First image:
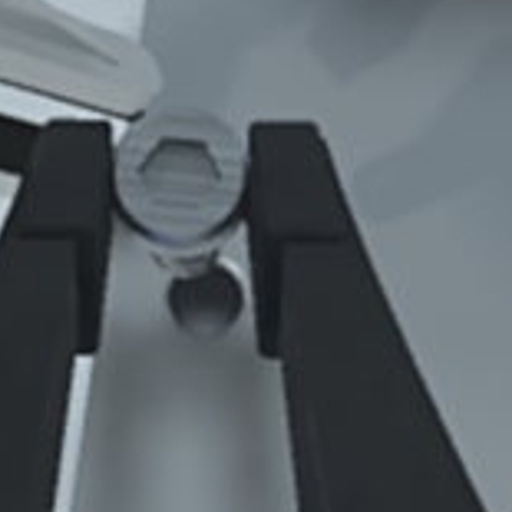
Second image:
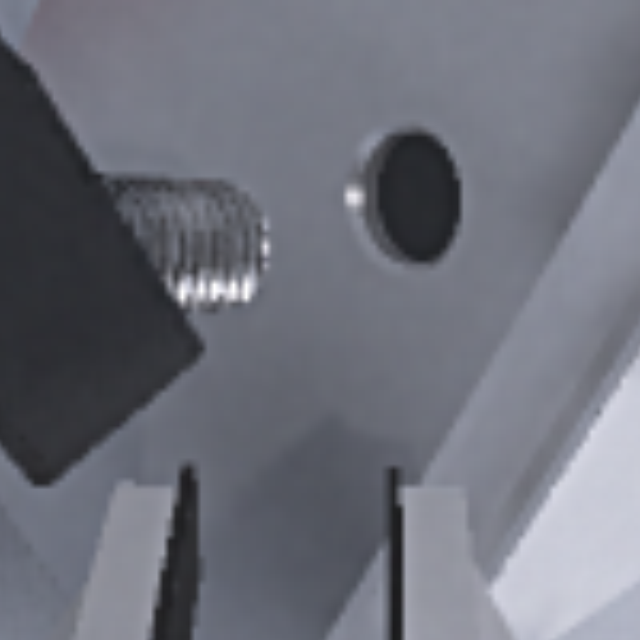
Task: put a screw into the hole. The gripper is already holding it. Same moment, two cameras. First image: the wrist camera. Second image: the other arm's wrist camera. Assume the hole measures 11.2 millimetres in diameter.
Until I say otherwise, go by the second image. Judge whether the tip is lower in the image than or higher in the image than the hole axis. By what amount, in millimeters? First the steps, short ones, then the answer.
Tip at (224, 246), hole at (403, 198)
Gap along the axis ≈ 21.3 mm
Pushed straight in, it lands at (419, 229)
Its miss has a component of 32.0 px down in the image
Scale that way ≈ 12.31 px/mm
Offset = 32.0 / 12.31 = 2.6 mm
Answer: lower, 2.6 mm

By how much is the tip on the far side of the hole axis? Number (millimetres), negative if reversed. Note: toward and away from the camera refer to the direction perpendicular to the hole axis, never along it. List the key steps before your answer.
The second image: tip at (224, 246), hole at (403, 198)
The first image: tip at (186, 240), hole at (205, 295)
Let g be the gap along the axis, d the offset away from the second image's camera, and s the offset downward in the second image
s ≈ 2.6 mm
In the second image it looks 13.3 mm out along the axis: 0.68 g + 0.73 d - 0.01 s = 13.3
In the first image it looks -2.8 mm across the axis (right is positive): 0.8 d - 0.6 s = -2.8
Solving: g = 21.3 mm, d = -1.5 mm
Answer: -1.5

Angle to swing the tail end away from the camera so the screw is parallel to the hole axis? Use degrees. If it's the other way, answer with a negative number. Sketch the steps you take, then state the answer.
If it were straight, the screw would be seen about 48° from end-on
It's seen about 44° from end-on
Its tail end leans 48 - 44 = 4° closer to the camera, so its tip points farther from the camera
Answer: 4
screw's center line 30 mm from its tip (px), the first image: (180, 180)
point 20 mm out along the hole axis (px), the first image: (207, 253)
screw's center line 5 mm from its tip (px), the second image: (176, 246)
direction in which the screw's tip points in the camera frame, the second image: [0.64, 0.12, 0.76]
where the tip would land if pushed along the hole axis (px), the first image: (186, 286)

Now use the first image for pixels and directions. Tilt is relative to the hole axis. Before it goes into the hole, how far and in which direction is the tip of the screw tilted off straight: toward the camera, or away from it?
6° away from the camera

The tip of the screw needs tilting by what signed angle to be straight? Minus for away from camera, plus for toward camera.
+6°
